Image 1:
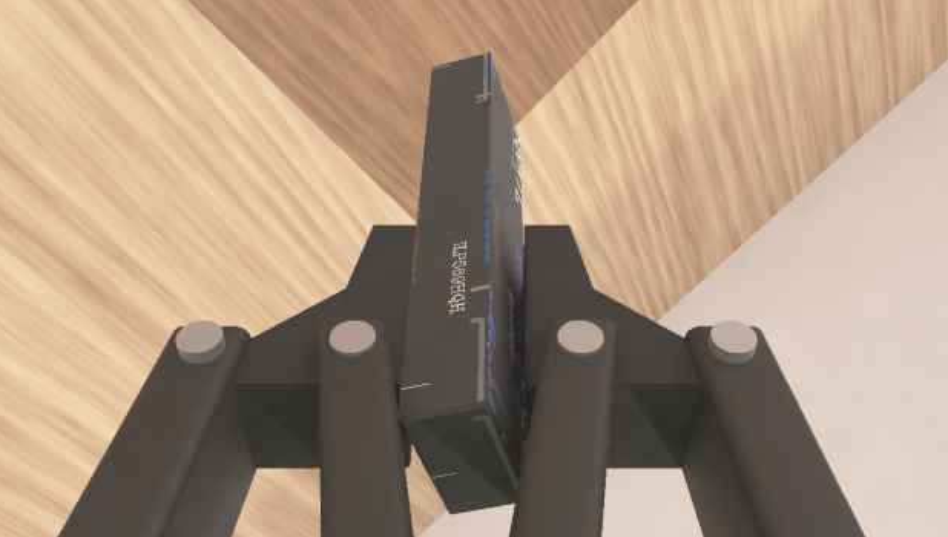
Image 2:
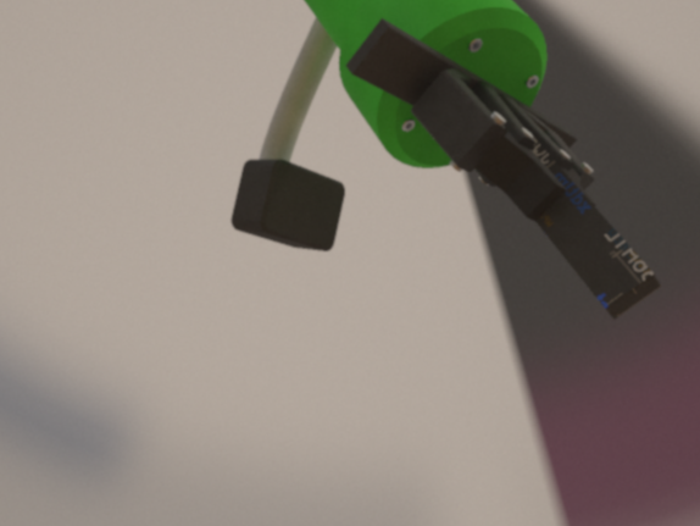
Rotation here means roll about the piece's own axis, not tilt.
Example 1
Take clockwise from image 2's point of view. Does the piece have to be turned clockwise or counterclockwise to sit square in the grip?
Counterclockwise
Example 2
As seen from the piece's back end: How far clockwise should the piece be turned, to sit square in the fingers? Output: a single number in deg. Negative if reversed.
16
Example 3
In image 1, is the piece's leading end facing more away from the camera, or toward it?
Away
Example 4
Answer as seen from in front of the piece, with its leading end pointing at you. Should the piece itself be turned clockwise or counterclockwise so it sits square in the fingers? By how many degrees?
Counterclockwise, 16 deg
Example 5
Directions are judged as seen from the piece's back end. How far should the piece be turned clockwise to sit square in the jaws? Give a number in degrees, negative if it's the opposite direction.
16
